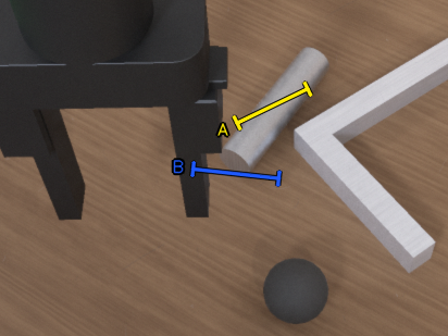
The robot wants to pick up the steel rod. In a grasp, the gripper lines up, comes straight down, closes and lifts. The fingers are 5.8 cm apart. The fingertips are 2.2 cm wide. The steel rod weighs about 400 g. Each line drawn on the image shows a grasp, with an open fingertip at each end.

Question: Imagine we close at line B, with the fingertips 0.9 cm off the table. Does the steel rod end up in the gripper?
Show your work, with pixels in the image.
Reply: Open fingertips: [193, 169] and [278, 178]
Way in: clear.
The fingers overlap it by 1.6 cm from their tips.
They meet a corner or a slope.
That's too steep for friction to hold.
Answer: No.
